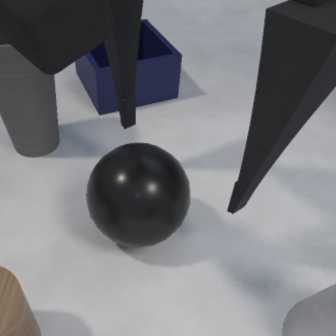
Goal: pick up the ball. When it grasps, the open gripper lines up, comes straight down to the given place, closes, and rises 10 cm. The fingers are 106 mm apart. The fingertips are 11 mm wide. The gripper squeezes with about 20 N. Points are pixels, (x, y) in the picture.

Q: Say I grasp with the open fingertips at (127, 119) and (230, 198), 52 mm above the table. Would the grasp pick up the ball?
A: No
